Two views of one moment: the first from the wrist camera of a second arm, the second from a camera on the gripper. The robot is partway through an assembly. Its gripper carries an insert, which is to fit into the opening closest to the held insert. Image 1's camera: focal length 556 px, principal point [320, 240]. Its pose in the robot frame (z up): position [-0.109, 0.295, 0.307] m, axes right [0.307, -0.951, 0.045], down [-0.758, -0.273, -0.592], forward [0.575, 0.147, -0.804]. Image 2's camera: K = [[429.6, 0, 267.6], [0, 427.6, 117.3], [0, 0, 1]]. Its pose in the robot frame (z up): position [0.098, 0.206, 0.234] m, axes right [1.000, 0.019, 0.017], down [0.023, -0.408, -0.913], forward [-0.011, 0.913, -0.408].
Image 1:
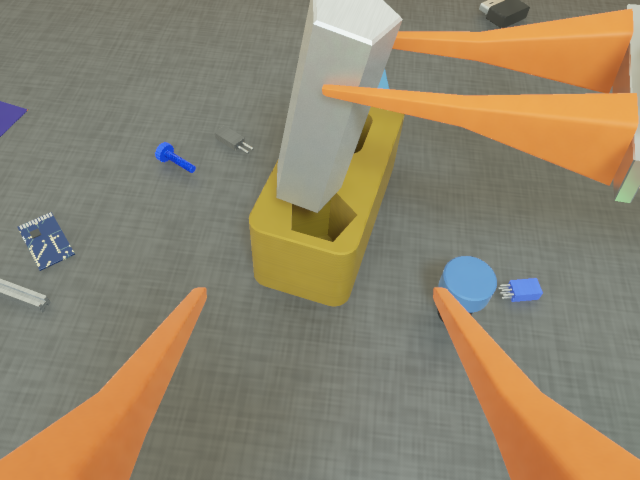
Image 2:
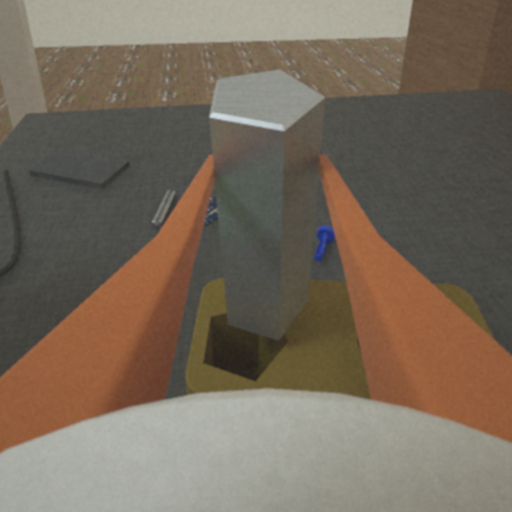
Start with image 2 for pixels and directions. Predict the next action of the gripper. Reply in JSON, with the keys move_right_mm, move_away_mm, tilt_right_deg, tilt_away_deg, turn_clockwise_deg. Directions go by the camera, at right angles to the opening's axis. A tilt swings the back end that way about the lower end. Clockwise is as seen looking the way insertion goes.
{"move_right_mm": -9.9, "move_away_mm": -12.5, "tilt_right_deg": 1, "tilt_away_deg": 9, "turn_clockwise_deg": 1}
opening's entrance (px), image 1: [321, 213]
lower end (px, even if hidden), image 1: [305, 185]
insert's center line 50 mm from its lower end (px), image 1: [322, 123]
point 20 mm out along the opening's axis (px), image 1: [323, 190]
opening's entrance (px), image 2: [243, 339]
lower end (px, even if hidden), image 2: [264, 302]
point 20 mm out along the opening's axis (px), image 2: [243, 308]
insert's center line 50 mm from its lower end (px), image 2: [264, 230]
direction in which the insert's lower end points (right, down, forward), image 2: [0.00, 0.84, 0.55]
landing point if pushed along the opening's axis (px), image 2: [264, 316]
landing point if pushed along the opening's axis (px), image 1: [305, 196]
